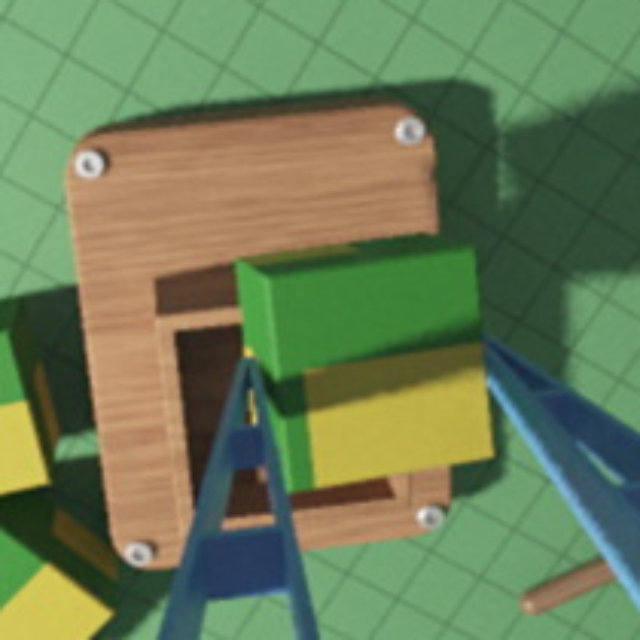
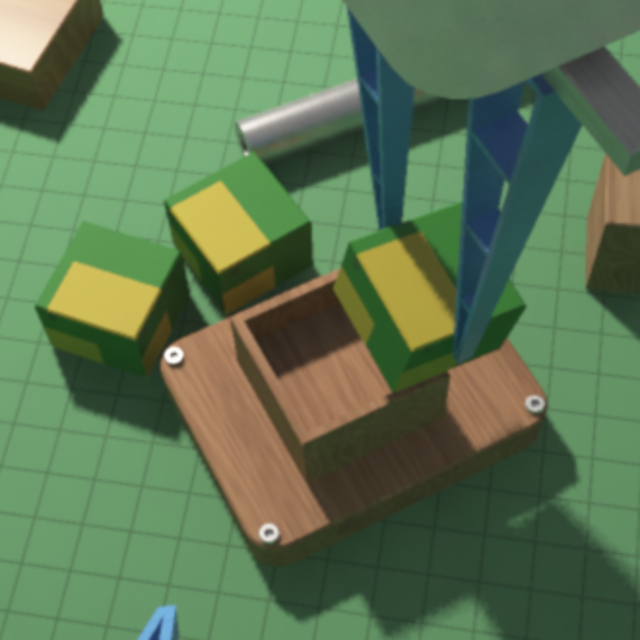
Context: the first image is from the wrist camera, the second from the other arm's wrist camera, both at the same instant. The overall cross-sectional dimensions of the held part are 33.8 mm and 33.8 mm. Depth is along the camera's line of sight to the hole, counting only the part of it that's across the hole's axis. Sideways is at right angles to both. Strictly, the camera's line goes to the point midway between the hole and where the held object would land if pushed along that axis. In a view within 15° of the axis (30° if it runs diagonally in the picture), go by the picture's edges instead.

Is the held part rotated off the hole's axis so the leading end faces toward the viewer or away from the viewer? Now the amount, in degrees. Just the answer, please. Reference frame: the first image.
Away, 6°
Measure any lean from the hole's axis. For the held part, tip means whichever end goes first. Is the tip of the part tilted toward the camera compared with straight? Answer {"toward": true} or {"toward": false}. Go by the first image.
{"toward": false}
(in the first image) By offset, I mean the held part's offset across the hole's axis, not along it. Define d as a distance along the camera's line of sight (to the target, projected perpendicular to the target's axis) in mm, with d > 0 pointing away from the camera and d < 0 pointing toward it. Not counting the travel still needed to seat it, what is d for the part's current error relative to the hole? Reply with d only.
-15.9
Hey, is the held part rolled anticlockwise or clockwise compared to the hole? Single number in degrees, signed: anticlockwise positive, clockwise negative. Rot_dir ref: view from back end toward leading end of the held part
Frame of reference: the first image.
0
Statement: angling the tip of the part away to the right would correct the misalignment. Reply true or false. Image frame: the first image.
true
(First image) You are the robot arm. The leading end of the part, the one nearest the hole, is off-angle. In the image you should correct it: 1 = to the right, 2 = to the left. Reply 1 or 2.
1
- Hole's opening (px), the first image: (288, 416)
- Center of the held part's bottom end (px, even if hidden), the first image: (339, 338)
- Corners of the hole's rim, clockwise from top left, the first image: (172, 330), (385, 306), (397, 498), (194, 523)
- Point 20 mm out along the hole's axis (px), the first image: (302, 465)
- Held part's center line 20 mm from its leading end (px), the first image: (374, 363)
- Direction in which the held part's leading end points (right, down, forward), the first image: [-0.19, -0.08, 0.98]
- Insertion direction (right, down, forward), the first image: [-0.08, -0.24, 0.97]
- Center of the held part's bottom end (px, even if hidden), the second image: (416, 320)
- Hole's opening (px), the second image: (338, 345)
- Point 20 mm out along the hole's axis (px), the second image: (337, 306)
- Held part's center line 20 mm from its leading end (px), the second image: (434, 282)
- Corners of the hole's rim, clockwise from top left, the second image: (243, 320), (367, 264), (436, 371), (307, 432)
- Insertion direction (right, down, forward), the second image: [0.03, 0.44, 0.90]
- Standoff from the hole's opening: 11.8 mm
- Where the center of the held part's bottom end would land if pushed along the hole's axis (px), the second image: (414, 342)
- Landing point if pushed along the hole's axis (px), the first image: (328, 316)
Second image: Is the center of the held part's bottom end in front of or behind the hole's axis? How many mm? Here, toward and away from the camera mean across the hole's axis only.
Behind, 1.7 mm
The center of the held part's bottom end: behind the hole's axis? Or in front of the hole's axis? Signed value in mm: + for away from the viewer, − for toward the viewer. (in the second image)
1.7
